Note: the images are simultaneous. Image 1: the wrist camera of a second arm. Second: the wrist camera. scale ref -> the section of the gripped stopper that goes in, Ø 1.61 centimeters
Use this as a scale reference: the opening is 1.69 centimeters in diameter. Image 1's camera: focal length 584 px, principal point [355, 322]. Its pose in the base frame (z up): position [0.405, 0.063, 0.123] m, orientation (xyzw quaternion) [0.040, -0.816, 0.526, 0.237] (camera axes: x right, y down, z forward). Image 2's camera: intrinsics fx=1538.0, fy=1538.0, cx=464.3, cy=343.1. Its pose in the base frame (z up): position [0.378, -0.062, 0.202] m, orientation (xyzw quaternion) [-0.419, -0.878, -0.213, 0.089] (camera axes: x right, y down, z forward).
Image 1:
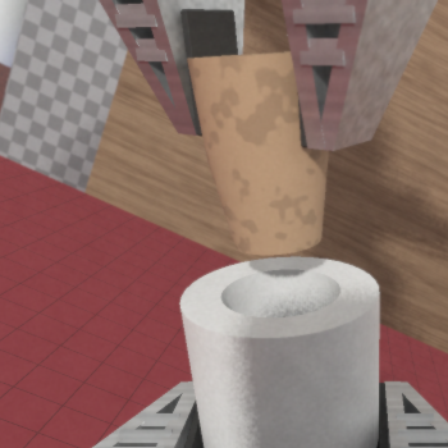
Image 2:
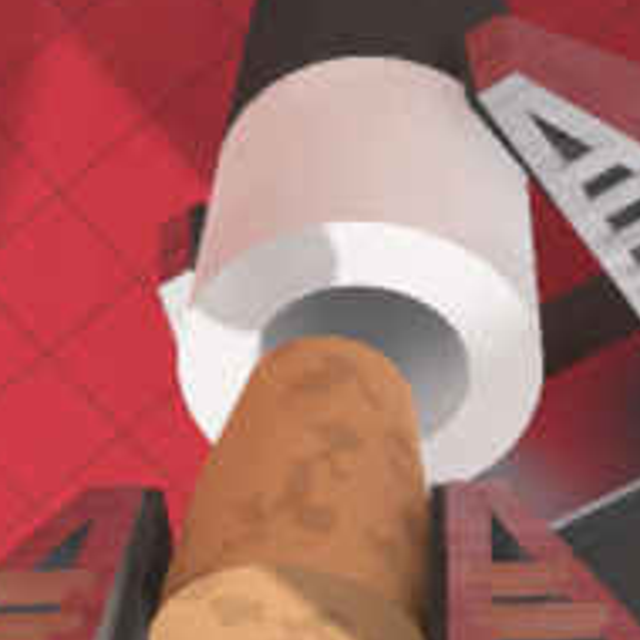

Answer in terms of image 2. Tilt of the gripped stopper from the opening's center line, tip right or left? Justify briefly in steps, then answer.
Tip at [328, 402]
20 mm back along its center line: [296, 611]
If it were straight, that would be at [310, 610]
The difference has a component of 13.7 px left
At about 16.14 px/mm, that's 13.7 / 16.14 = 0.8 mm
Its back end leans asin(0.8 / 20) = 2° that way, so its tip points right
=> Right

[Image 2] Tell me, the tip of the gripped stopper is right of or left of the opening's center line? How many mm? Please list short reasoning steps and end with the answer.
Tip at [328, 402], opening at [361, 373]
Gap along the axis ≈ 6.4 mm
Pushed straight in, it lands at [333, 348]
Its miss has a component of 29.9 px left
Scale that way ≈ 13.15 px/mm
Offset = 29.9 / 13.15 = 2.3 mm
=> Left, 2.3 mm

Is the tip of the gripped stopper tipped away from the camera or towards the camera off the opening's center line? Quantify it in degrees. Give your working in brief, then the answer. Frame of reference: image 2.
If it were straight, the gripped stopper would be seen about 40° from end-on
It's seen about 41° from end-on
Its back end leans 41 - 40 = 1° away from the camera, so its tip points towards the camera
=> Towards, 1°

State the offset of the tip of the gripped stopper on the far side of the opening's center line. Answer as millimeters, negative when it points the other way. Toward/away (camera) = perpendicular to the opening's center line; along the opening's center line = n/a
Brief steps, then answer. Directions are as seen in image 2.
Image 2: tip at [328, 402], opening at [361, 373]
Image 1: tip at [278, 240], opening at [281, 291]
Let g be the gap along the axis, d the offset away from image 2's camera, and s the offset to the right in image 2
s ≈ -2.3 mm
In image 2 it looks 2.2 mm out along the axis: 0.63 g + 0.77 d + 0.01 s = 2.2
In image 1 it looks 7.2 mm out along the axis: 0.92 g - 0.27 d - 0.3 s = 7.2
Solving: g = 6.4 mm, d = -2.3 mm
=> -2.3
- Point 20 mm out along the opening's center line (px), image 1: [269, 146]
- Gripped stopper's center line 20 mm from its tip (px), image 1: [261, 89]
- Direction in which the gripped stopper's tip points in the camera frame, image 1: [0.05, 0.90, 0.43]
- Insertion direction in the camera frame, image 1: [0.02, 0.89, 0.45]
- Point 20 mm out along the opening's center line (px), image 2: [349, 563]
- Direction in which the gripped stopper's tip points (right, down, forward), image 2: [0.03, -0.62, 0.79]
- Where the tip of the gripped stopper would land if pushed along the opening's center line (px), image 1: [281, 282]
